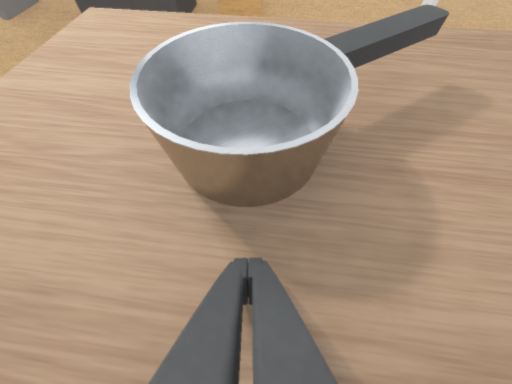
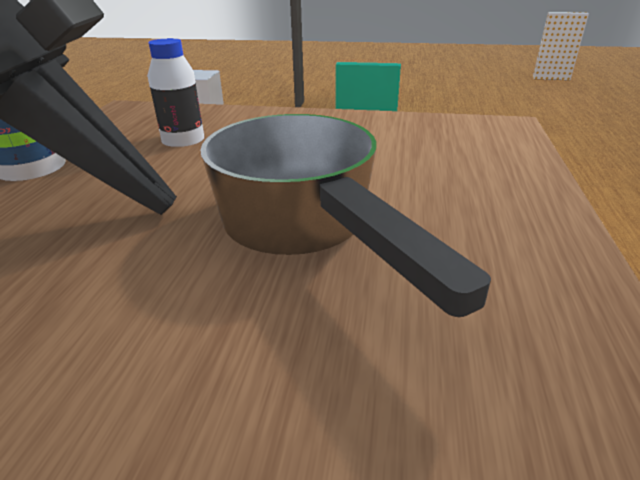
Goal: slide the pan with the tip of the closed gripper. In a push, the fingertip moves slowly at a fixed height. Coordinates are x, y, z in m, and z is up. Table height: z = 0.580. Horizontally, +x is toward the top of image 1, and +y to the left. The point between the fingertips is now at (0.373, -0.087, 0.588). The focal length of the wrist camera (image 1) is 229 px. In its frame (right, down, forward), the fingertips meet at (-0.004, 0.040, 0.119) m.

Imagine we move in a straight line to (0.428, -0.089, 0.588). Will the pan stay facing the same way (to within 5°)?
Yes
